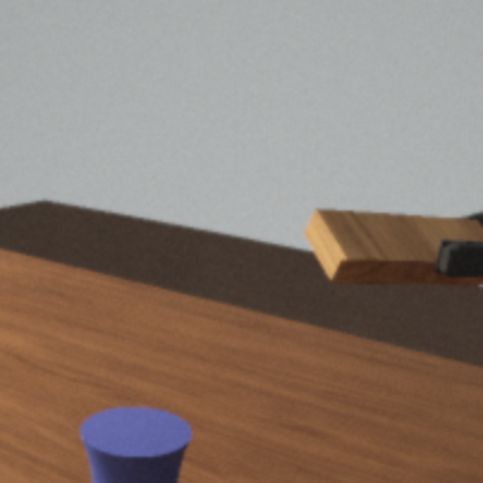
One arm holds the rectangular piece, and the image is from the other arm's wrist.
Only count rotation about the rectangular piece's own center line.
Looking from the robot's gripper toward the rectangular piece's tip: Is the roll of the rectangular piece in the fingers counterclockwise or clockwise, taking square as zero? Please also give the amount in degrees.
26° counterclockwise
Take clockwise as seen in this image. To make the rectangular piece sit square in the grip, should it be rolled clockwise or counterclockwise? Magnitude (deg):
26° counterclockwise
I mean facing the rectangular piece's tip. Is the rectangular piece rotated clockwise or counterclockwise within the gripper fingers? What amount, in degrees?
26° clockwise
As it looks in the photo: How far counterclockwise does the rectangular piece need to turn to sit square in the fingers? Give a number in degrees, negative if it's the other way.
26
